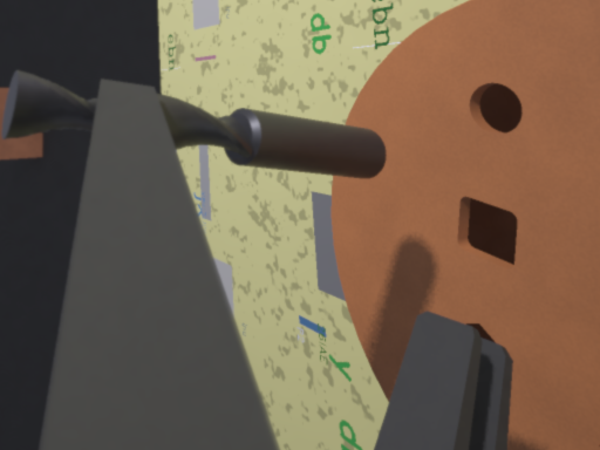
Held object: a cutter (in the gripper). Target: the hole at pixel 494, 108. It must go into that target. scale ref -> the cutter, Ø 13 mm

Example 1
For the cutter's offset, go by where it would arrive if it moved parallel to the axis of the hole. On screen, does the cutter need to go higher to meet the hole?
Yes
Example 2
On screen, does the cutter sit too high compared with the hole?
No
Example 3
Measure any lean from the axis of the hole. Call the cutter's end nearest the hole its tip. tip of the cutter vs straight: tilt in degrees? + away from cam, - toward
+6°
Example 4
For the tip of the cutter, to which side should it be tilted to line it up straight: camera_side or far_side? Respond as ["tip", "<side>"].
["tip", "camera_side"]
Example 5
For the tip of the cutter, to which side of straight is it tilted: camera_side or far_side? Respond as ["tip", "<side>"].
["tip", "far_side"]
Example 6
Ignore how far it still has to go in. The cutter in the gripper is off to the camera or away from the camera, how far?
Away from the camera, 14 mm.
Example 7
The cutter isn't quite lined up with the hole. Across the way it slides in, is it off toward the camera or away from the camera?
away
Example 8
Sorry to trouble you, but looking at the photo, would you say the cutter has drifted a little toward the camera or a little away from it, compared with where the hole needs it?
away
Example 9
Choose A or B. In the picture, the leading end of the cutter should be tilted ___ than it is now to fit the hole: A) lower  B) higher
B
